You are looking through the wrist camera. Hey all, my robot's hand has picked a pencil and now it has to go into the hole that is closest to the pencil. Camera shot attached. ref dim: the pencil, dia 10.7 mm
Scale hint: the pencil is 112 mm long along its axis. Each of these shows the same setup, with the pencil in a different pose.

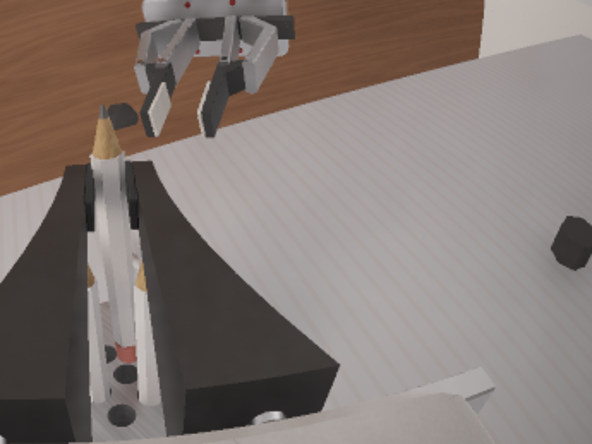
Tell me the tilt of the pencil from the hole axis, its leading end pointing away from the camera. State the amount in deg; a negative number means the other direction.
1
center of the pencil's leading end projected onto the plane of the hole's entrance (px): [130, 374]

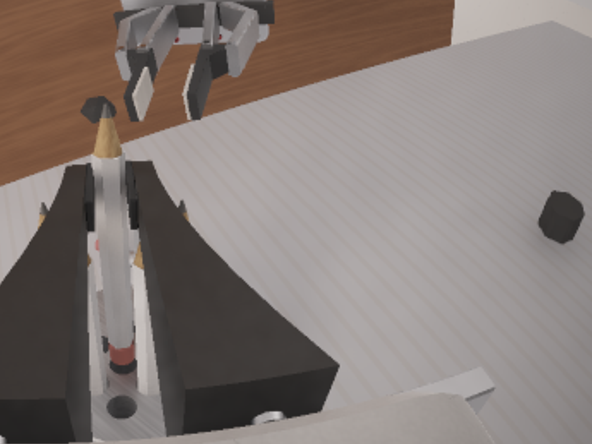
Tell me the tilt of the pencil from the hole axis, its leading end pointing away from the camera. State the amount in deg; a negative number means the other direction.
1
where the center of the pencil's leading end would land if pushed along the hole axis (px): [122, 361]

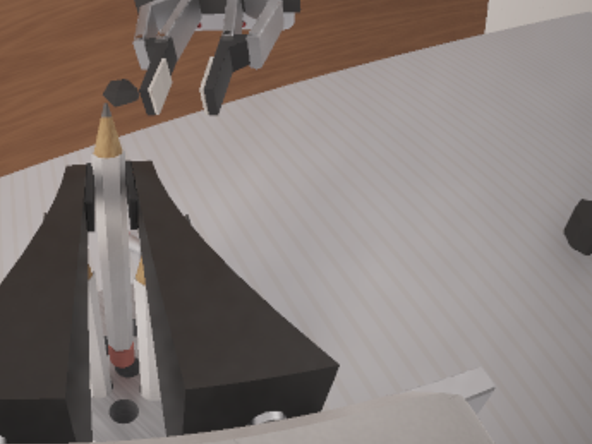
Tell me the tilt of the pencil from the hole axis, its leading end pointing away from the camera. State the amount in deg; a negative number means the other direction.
-3
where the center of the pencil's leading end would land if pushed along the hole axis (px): [123, 366]

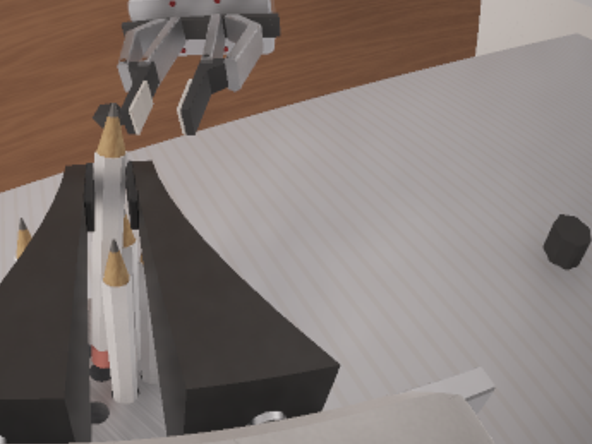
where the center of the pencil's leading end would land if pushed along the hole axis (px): [106, 378]

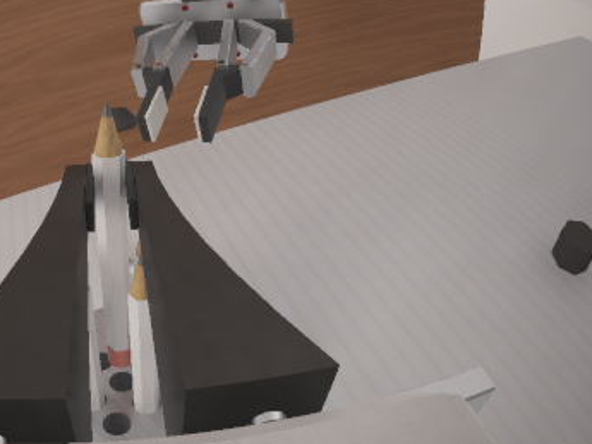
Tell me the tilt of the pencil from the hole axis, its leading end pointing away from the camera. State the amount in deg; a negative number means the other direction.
0
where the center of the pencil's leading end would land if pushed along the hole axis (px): [122, 381]

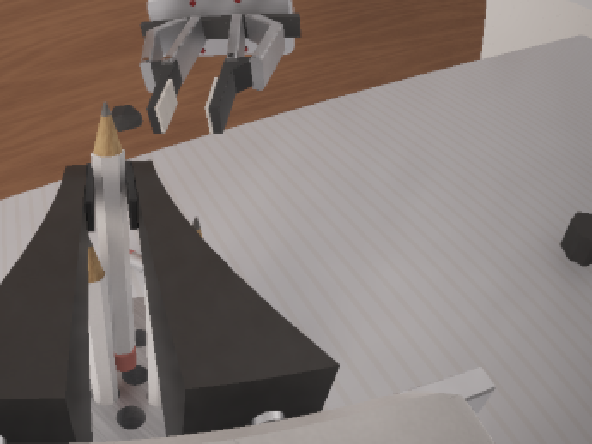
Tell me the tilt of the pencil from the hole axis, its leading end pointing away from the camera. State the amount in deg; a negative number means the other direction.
-1
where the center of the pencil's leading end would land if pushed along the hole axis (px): [125, 377]

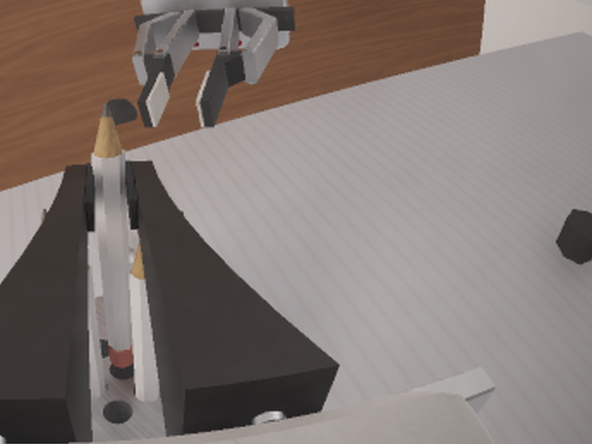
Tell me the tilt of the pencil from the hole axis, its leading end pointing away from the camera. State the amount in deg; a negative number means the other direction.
0
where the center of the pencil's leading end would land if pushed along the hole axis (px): [123, 369]

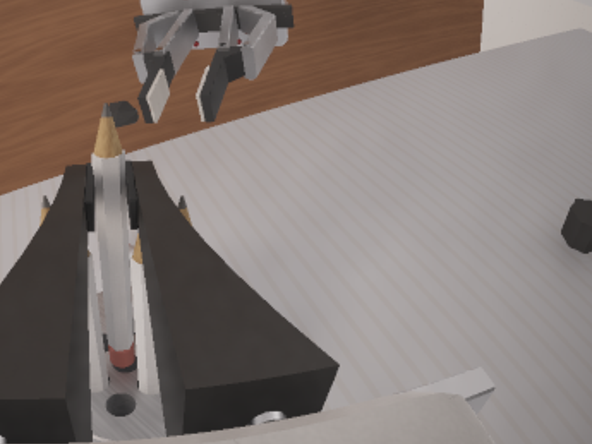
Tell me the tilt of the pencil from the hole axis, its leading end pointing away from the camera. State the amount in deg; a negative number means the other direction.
1
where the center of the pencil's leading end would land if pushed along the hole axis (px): [122, 362]
